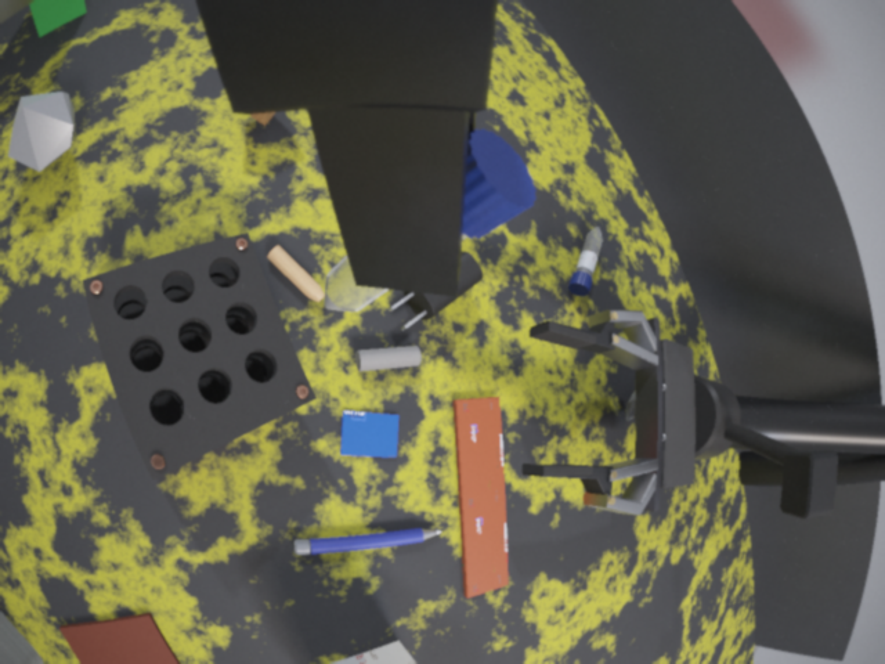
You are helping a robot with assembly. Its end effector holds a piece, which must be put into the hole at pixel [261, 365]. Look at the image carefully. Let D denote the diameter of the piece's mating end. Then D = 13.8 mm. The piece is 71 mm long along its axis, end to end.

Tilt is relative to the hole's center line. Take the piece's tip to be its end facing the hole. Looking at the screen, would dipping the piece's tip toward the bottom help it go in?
No
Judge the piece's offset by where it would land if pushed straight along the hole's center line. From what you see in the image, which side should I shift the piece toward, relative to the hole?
The left
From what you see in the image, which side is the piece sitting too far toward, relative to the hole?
The right
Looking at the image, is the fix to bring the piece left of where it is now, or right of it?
The fix is to bring it left.
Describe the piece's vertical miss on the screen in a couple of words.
Too far up
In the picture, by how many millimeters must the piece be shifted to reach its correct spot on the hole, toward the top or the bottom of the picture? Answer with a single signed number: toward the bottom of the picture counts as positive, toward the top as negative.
+7.5 mm
